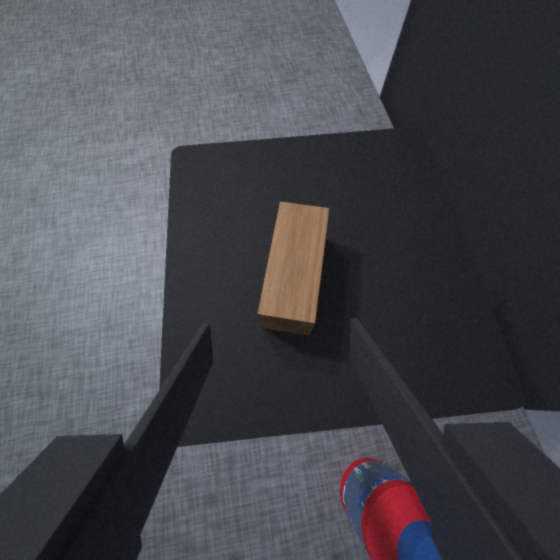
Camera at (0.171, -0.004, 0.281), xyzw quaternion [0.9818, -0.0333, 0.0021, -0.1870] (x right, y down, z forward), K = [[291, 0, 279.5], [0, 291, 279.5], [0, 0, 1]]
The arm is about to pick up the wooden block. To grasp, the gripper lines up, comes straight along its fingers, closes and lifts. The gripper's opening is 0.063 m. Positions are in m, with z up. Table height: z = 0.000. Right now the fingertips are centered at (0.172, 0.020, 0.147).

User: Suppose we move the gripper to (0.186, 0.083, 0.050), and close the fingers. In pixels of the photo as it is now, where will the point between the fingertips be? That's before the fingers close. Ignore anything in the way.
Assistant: (293, 284)

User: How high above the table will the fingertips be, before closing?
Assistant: 0.050 m

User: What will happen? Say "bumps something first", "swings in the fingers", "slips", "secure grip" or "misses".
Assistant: secure grip
